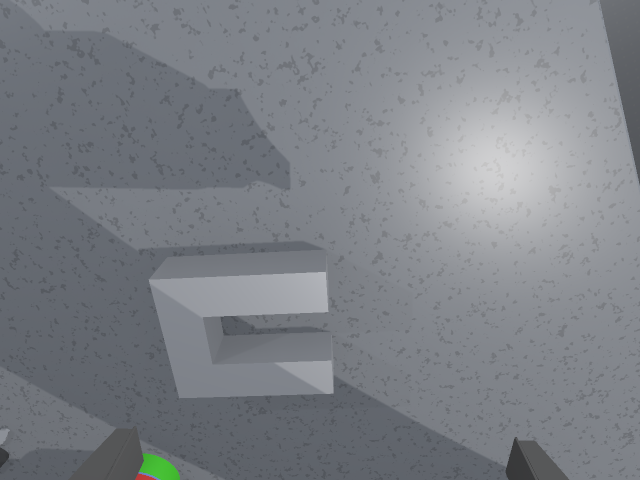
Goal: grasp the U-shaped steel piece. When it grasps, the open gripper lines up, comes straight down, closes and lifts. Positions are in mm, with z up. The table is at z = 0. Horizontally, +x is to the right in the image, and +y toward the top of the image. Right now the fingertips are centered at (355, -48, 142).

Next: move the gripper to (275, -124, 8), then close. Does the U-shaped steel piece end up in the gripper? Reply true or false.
false
